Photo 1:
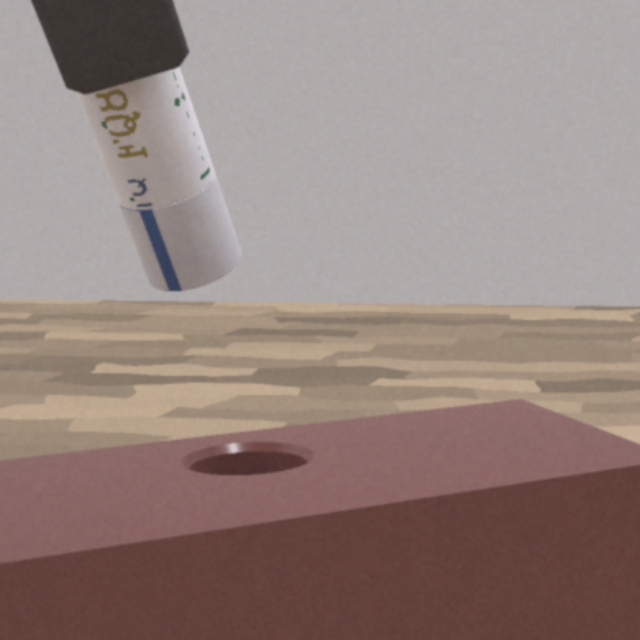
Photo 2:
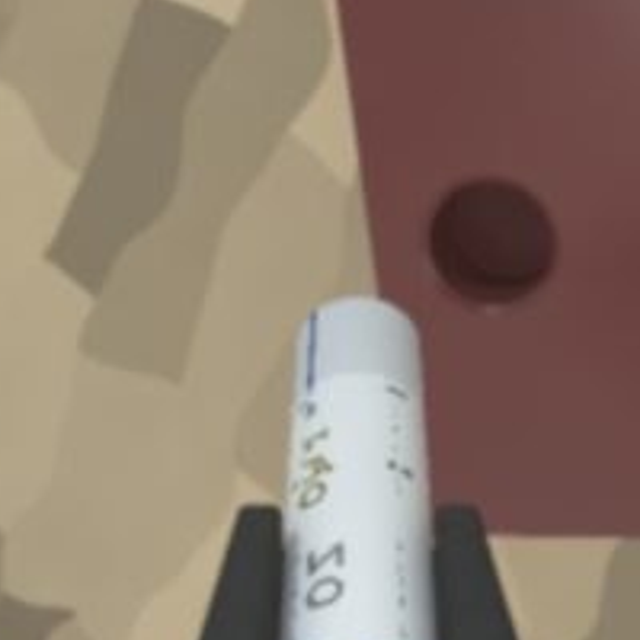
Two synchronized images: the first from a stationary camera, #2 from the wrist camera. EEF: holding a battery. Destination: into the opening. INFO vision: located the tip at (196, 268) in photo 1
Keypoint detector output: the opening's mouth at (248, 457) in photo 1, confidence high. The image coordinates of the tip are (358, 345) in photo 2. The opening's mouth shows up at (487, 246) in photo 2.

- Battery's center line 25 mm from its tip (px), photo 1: (141, 117)
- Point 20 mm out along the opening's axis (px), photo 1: (245, 324)
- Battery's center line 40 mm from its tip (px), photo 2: (358, 611)
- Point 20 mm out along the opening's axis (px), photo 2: (451, 287)
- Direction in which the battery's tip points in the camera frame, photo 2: [0.00, -0.56, 0.83]
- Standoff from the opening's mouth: 27.6 mm
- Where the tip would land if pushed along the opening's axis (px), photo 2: (421, 281)
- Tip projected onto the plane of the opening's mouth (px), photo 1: (200, 447)
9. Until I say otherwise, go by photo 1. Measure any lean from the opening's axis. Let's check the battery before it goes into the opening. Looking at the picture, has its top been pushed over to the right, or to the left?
Left
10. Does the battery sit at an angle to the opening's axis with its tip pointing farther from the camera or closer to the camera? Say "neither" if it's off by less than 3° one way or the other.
Farther
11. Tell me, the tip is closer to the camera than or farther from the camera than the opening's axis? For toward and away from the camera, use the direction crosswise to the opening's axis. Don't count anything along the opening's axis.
Farther
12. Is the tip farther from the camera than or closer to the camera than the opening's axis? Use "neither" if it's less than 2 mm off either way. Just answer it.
Farther
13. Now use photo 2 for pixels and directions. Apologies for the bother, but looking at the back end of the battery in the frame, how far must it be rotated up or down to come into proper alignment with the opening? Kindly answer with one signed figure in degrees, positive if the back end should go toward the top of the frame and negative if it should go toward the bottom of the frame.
+18°
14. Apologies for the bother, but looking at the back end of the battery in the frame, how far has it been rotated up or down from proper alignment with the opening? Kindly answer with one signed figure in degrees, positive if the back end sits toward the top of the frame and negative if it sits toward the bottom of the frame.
-18°
